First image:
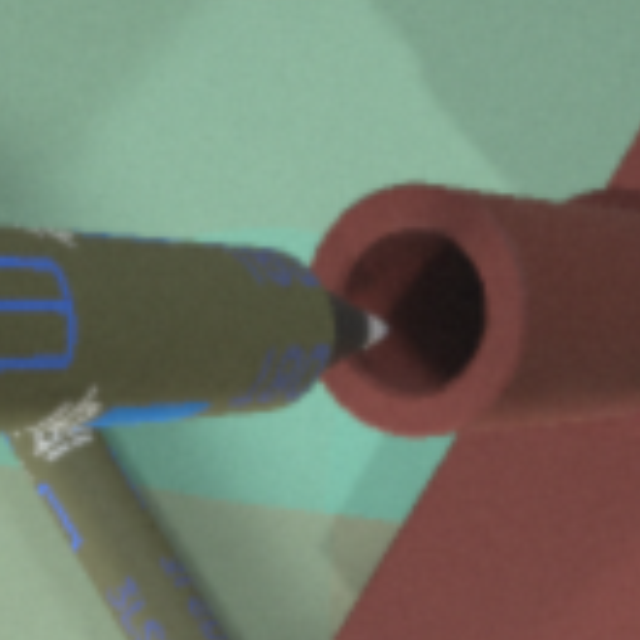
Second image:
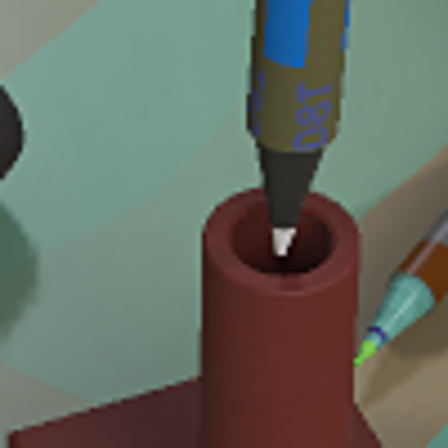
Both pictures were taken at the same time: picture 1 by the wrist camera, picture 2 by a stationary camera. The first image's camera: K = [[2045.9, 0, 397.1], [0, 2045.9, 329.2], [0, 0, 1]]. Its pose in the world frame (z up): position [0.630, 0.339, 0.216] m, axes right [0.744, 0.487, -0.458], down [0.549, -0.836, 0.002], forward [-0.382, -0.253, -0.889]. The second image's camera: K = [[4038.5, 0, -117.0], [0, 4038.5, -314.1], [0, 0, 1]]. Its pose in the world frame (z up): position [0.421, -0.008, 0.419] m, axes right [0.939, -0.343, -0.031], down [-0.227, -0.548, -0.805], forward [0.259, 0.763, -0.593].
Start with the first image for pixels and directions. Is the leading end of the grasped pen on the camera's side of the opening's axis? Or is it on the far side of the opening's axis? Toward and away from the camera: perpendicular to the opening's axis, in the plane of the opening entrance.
Far side
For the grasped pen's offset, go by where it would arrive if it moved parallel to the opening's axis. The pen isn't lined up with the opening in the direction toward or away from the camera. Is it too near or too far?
Too far
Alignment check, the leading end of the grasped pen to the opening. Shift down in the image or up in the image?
Up
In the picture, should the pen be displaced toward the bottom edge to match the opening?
No
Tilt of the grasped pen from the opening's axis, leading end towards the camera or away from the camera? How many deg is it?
Away, 4 degrees
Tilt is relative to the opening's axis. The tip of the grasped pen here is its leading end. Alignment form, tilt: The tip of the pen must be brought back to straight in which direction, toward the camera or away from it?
The tip must be brought back 4° toward the camera.
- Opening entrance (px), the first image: [410, 310]
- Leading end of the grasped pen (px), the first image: [378, 329]
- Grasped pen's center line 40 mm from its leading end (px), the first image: [90, 329]
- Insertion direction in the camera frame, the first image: [0.46, 0.00, 0.89]
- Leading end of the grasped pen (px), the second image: [280, 253]
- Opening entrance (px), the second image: [281, 237]
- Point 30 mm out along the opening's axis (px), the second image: [288, 45]
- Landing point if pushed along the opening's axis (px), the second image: [280, 254]
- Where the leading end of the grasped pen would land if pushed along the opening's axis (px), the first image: [379, 329]
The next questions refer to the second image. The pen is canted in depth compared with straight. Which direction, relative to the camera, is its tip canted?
Toward the camera
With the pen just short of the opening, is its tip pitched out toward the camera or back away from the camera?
Out toward the camera
